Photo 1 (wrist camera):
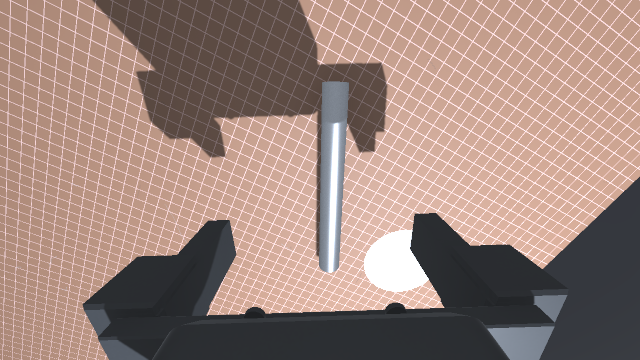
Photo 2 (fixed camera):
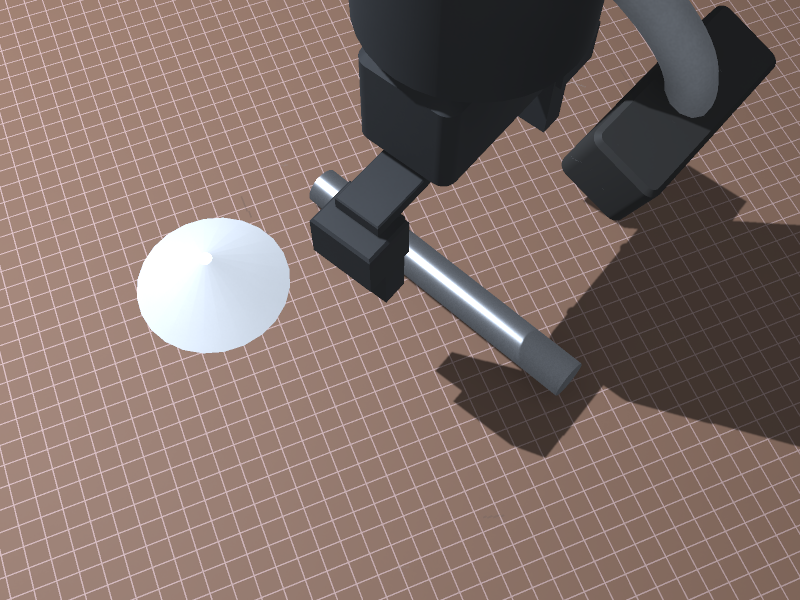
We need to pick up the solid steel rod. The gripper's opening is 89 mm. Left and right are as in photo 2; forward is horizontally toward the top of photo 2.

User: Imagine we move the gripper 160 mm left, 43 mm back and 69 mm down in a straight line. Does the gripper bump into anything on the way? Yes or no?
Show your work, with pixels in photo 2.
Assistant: Path of the gripper's tip: (455, 192) to (82, 363)
Height above the table: 66 mm to -3 mm
After 136 mm, a finger hits the plastic cone at (228, 243).
Answer: Yes
